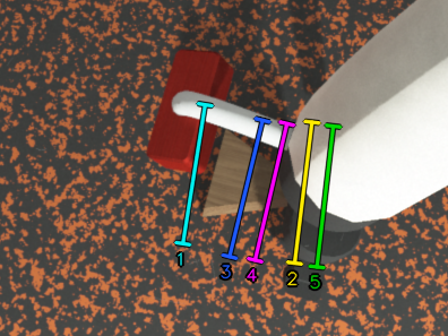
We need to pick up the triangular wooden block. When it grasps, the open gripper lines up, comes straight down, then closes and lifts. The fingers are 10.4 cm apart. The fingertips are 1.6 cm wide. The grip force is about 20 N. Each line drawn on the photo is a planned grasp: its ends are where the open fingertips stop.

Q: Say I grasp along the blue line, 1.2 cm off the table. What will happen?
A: It's held firmly, and lifts cleanly.
